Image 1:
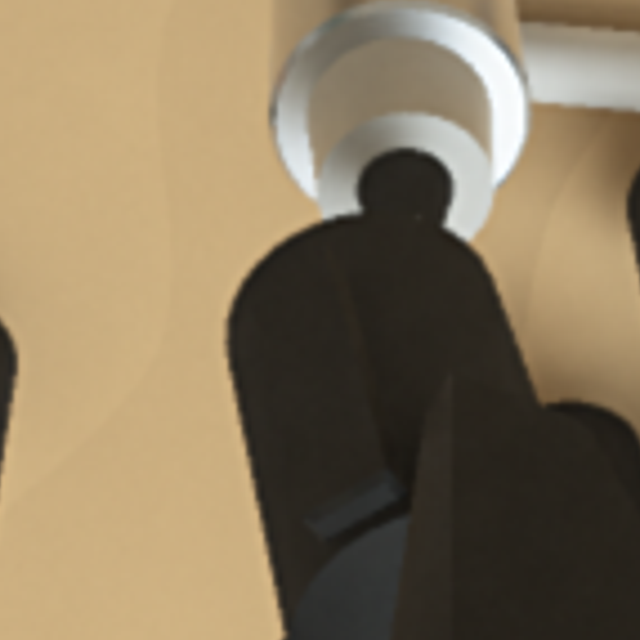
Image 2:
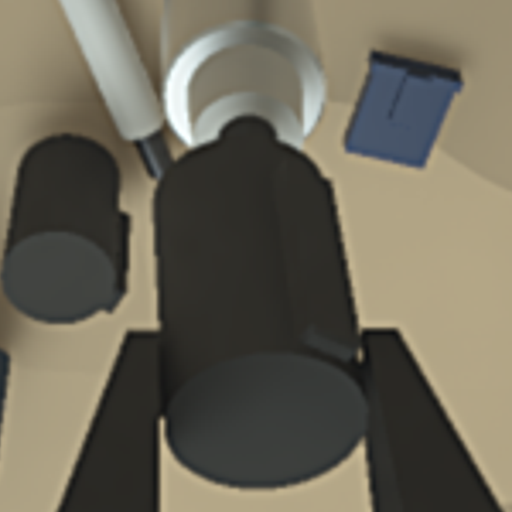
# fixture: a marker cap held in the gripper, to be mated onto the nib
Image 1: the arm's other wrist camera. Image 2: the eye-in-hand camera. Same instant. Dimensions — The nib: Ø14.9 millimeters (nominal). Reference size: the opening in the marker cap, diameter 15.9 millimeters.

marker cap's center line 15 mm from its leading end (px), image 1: [399, 457]
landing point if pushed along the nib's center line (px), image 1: [358, 239]
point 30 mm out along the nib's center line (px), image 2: [260, 330]
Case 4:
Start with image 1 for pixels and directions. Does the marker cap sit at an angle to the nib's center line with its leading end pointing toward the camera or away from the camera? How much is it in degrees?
toward, 2°
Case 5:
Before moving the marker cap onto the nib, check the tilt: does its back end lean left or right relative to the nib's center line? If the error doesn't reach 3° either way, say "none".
right
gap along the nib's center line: 11.5 mm
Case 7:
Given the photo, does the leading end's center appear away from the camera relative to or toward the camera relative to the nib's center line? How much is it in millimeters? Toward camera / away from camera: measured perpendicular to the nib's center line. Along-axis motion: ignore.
toward, 0.4 mm
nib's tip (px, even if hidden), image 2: [249, 173]
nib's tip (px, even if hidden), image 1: [409, 240]
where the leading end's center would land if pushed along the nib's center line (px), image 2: [236, 148]
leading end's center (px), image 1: [362, 326]
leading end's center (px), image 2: [239, 202]
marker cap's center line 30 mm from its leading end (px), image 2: [263, 407]
